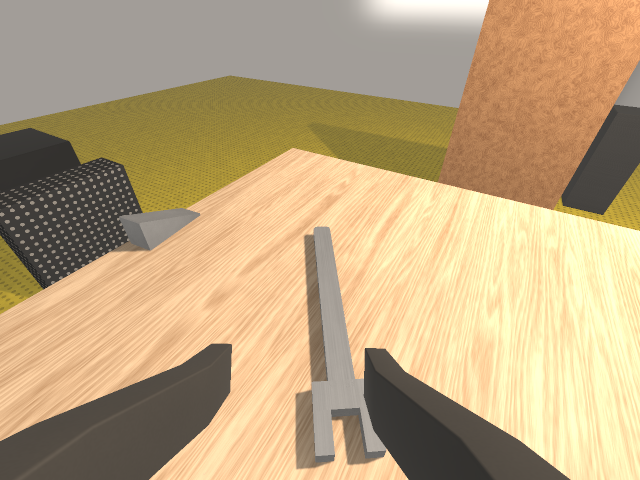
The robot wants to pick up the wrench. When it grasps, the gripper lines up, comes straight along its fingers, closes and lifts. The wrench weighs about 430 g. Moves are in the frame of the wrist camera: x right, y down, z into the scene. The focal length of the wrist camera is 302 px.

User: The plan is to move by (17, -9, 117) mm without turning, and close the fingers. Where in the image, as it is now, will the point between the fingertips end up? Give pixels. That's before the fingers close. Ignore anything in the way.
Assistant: (328, 300)

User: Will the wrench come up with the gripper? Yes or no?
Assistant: Yes

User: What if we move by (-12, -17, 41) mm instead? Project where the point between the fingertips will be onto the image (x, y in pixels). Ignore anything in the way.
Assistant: (283, 312)

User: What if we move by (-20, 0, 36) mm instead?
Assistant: (267, 344)

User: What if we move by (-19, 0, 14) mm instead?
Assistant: (262, 358)

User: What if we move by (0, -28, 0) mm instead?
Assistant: (297, 311)
